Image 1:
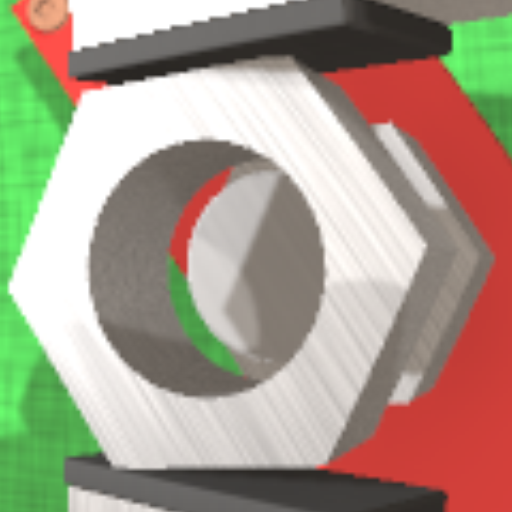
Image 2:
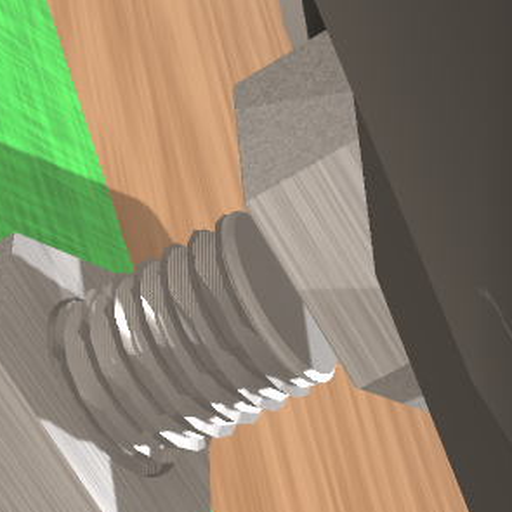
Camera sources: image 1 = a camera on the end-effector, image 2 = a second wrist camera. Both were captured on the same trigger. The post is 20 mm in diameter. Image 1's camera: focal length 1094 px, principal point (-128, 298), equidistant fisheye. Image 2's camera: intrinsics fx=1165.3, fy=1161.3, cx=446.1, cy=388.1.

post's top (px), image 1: (272, 265)
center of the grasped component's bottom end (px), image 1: (267, 269)
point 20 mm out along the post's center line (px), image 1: (199, 264)
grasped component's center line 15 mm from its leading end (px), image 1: (210, 268)
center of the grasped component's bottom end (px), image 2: (332, 257)
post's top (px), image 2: (287, 293)
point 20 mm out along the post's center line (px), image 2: (462, 198)
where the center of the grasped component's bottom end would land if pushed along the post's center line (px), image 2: (279, 286)
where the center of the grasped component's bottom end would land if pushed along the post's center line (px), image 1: (286, 270)
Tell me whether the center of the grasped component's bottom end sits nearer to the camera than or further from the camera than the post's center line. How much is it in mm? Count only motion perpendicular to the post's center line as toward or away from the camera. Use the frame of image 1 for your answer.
nearer, 1.5 mm
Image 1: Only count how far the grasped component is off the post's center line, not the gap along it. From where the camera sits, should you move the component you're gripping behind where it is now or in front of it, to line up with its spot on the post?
Behind
